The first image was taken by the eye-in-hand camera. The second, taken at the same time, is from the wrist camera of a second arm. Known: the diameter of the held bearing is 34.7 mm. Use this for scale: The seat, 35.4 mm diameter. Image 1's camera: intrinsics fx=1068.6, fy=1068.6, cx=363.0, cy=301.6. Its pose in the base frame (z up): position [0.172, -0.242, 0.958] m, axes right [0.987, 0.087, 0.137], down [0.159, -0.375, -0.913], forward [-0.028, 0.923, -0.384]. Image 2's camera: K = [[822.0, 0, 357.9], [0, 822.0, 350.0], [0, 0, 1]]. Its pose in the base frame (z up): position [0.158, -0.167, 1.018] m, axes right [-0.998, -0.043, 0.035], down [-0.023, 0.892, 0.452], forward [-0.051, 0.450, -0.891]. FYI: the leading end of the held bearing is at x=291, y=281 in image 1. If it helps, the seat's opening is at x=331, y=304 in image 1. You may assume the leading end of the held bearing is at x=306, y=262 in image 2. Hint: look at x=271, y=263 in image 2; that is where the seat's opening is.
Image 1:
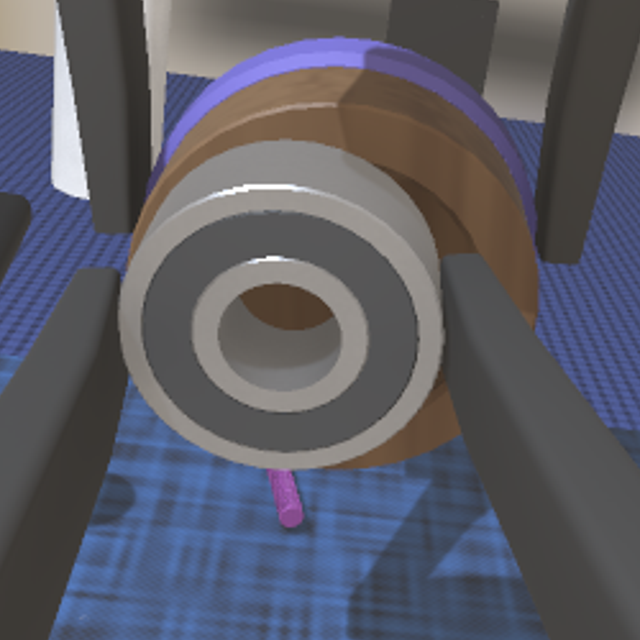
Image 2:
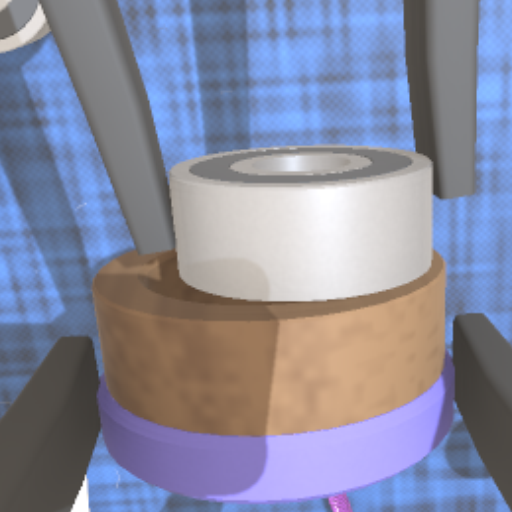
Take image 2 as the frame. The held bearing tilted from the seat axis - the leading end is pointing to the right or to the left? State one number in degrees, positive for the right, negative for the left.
0.0
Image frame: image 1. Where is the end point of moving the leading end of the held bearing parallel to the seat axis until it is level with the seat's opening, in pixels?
x=292, y=278
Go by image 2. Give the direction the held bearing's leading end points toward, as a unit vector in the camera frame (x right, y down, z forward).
[0.03, 0.93, 0.37]
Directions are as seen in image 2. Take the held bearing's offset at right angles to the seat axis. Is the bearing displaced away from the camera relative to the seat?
No
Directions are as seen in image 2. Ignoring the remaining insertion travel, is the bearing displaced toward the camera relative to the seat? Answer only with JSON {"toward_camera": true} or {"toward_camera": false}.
{"toward_camera": true}
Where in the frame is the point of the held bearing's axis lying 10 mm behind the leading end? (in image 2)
x=302, y=189
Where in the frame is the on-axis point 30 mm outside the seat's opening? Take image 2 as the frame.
x=256, y=37
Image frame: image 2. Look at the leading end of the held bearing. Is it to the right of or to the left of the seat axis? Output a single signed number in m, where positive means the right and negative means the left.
0.0048
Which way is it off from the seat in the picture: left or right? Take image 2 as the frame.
Right
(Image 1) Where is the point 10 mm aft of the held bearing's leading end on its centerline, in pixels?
x=283, y=322
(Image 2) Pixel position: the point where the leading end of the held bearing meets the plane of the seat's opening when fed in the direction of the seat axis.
x=306, y=267
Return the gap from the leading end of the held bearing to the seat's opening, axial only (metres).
0.0008
